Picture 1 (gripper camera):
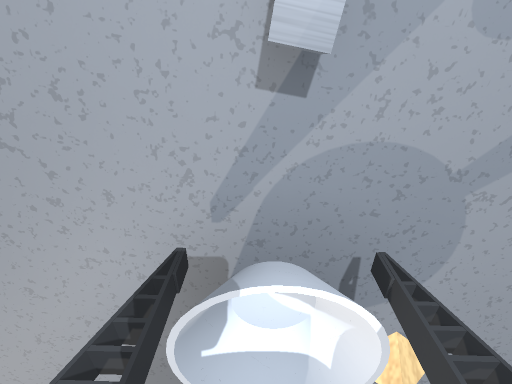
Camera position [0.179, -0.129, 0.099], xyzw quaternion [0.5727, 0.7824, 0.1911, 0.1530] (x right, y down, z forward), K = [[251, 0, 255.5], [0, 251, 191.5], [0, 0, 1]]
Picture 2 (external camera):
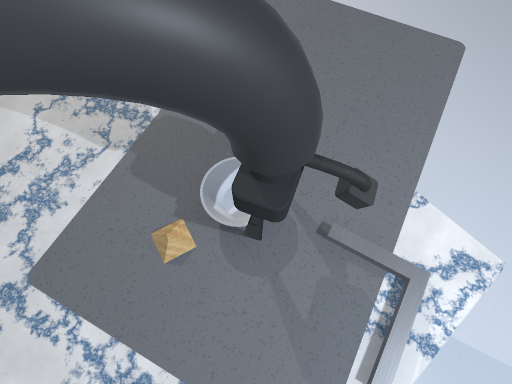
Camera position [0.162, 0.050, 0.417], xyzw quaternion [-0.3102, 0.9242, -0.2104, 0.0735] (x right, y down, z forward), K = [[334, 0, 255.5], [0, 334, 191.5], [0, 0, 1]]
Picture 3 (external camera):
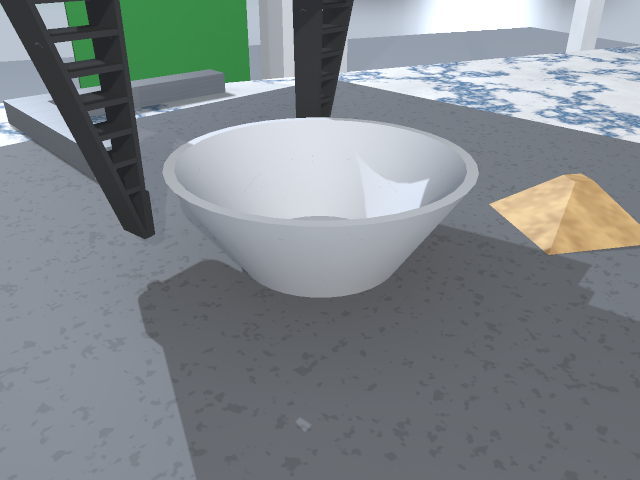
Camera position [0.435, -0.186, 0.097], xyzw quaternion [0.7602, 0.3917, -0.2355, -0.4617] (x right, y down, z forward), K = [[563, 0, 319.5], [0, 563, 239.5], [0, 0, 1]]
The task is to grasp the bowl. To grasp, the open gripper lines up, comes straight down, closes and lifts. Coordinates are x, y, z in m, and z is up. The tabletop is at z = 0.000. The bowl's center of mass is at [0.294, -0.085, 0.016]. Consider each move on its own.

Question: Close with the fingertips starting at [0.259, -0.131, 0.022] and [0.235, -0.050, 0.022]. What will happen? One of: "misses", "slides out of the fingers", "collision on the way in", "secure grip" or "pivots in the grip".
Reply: slides out of the fingers

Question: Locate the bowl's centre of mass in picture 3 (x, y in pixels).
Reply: [320, 214]

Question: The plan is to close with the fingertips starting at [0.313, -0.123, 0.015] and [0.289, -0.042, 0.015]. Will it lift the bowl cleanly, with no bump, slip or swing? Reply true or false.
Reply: false
